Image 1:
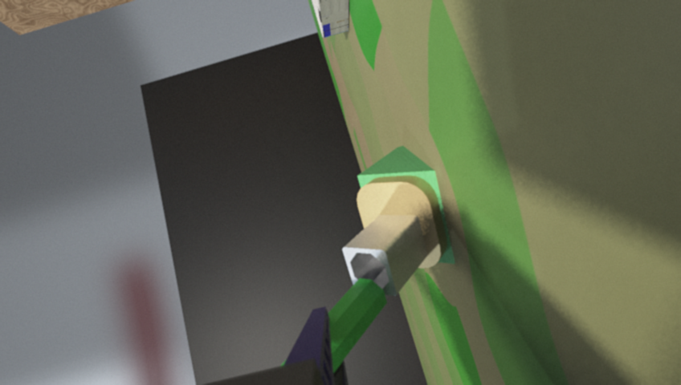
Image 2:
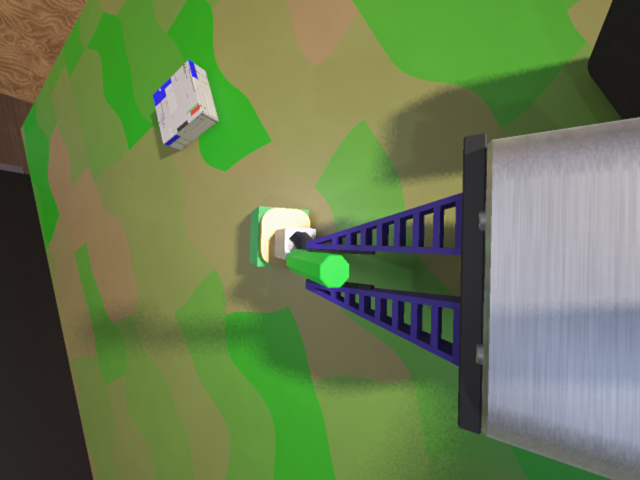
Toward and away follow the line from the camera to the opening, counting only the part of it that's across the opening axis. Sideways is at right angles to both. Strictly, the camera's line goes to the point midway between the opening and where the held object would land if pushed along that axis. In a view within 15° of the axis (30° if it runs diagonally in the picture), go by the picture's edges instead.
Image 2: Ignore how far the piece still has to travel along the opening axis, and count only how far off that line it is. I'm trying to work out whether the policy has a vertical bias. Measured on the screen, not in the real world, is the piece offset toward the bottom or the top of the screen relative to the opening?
Bottom
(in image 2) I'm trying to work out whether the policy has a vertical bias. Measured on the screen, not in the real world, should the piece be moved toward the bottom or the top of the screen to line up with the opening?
Top
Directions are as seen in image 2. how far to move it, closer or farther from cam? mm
farther, 0.6 mm
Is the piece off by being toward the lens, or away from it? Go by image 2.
Toward the lens, 0.6 mm.
